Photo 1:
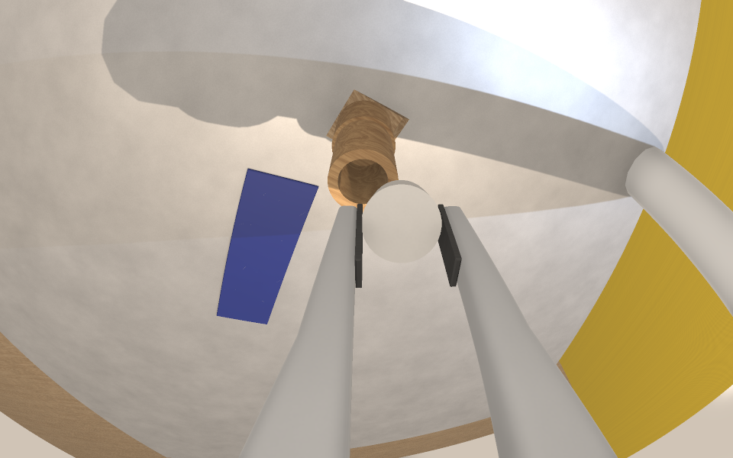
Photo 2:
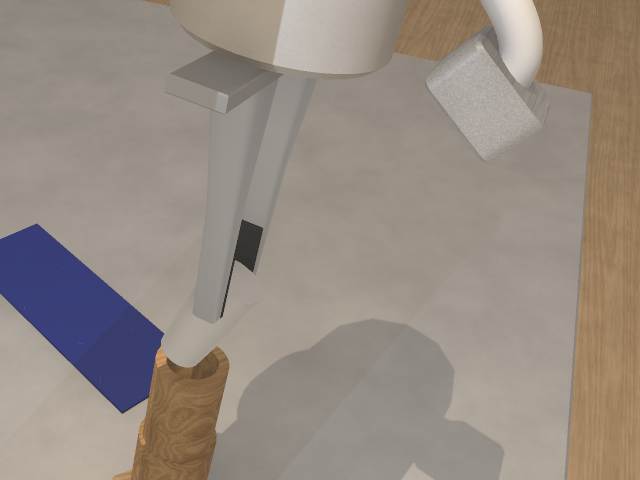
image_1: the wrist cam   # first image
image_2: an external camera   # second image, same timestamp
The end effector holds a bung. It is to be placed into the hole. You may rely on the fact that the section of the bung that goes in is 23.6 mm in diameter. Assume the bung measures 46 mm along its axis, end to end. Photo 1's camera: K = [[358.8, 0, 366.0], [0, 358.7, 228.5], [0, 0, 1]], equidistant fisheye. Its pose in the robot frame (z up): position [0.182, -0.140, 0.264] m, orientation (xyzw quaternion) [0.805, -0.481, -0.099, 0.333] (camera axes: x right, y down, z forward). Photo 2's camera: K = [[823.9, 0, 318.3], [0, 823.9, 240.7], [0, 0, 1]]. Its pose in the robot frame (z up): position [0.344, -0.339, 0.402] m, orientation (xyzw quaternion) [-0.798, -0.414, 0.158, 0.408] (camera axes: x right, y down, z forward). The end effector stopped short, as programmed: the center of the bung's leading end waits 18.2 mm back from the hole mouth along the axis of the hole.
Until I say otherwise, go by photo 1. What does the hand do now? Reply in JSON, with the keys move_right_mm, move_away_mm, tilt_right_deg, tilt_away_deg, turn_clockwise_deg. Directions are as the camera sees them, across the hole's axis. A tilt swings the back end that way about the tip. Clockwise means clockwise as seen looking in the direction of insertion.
{"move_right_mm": -16.3, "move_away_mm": -1.9, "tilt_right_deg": 3, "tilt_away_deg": 21, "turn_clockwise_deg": 0}
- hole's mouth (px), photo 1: [362, 182]
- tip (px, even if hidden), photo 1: [400, 202]
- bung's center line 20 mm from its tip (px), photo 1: [400, 210]
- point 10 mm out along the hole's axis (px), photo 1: [362, 192]
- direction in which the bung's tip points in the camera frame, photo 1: [0.08, -0.22, 0.97]
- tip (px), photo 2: [180, 349]
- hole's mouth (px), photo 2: [192, 361]
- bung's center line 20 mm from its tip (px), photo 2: [204, 320]
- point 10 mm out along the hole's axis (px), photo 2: [196, 344]
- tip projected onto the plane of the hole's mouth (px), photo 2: [174, 381]
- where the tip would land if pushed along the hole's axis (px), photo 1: [397, 183]

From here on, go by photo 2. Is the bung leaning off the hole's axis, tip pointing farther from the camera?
yes

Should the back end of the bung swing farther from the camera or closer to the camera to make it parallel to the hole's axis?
farther
